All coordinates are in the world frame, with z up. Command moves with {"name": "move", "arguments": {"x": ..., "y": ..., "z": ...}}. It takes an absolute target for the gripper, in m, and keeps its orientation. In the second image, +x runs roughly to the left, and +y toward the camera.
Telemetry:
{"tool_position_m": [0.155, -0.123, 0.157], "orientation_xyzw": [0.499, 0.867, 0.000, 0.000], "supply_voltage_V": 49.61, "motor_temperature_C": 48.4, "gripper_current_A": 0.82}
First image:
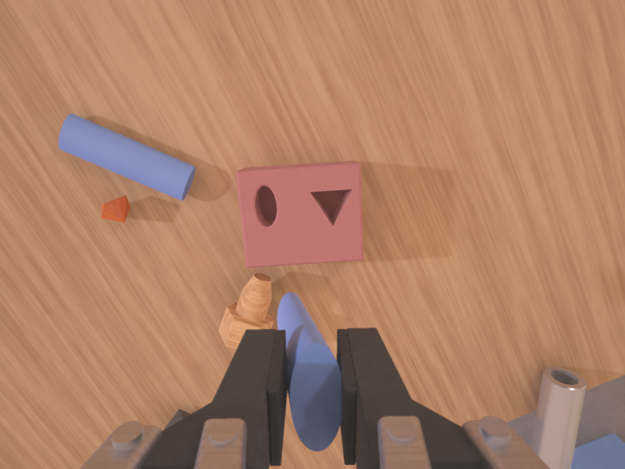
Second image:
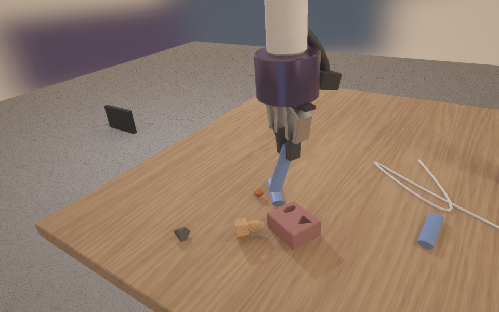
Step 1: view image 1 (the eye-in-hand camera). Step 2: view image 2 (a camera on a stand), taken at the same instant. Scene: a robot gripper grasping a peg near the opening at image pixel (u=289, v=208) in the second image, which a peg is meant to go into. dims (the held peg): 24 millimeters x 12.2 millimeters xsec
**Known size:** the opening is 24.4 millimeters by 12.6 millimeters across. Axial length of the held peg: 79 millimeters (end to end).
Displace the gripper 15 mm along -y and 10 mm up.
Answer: {"name": "move", "arguments": {"x": 0.155, "y": -0.138, "z": 0.167}}
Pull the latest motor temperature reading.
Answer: 48.4 C
